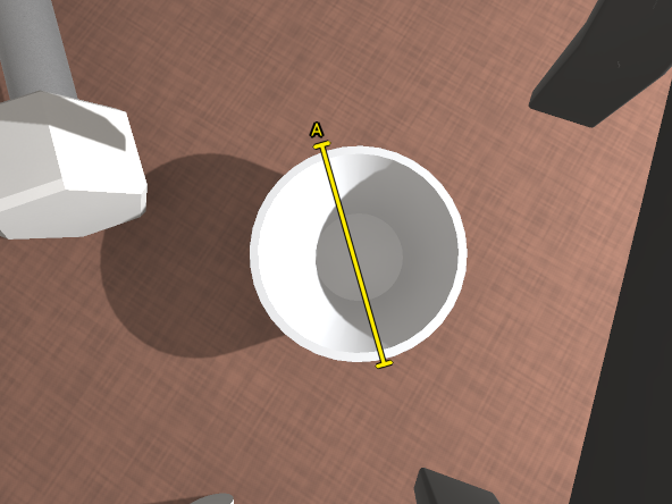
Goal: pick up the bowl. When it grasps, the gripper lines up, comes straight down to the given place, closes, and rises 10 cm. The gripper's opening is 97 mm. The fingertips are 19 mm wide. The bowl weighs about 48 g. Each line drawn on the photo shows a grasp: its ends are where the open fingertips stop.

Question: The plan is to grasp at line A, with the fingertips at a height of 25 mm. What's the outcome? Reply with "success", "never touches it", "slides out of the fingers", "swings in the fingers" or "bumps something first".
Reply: success
